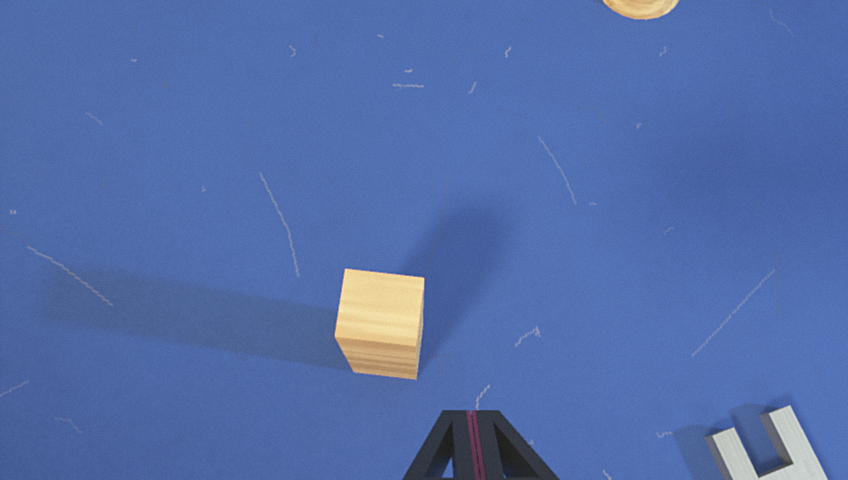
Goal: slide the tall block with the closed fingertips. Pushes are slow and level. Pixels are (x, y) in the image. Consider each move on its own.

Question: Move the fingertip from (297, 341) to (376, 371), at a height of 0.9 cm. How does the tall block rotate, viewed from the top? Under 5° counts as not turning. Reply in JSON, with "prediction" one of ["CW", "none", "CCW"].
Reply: {"prediction": "CCW"}

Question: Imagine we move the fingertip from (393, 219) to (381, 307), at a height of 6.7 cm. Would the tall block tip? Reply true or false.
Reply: true

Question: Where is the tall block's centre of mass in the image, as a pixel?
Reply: (384, 330)

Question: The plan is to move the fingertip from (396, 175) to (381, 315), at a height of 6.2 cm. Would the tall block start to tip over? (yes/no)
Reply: yes

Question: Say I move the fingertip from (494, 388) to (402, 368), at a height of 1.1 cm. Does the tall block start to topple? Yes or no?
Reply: No
